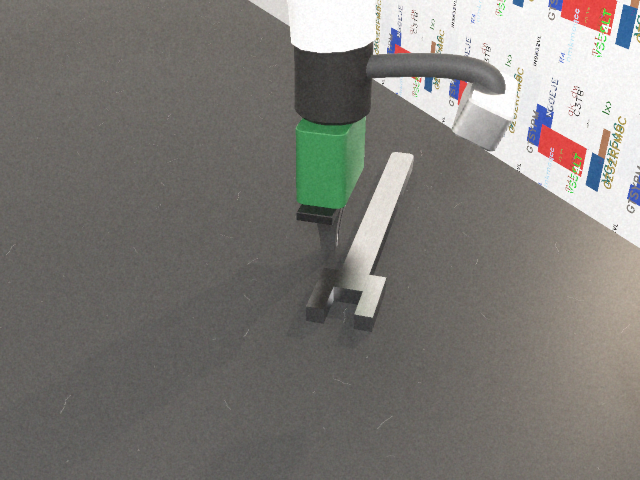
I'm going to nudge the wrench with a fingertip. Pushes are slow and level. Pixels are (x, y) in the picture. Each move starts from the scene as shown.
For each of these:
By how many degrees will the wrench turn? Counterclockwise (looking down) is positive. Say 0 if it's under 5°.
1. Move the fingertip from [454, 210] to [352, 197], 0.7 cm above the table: 20
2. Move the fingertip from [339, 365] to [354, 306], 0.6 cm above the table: 0
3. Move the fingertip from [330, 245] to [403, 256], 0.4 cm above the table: 18
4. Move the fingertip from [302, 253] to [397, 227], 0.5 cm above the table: 0
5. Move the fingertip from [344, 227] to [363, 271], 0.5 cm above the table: 7
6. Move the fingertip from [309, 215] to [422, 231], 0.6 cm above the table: -21
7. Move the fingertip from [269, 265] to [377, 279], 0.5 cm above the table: 17
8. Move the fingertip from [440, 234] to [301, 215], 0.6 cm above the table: 29
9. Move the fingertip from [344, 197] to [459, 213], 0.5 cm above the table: -34
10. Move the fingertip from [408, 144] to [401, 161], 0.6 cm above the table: 0
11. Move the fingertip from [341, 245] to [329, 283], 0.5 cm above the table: 0
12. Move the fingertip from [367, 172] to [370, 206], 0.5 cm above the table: 0
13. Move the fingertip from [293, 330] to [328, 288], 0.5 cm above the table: 0
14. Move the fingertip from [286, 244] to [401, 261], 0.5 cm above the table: 19
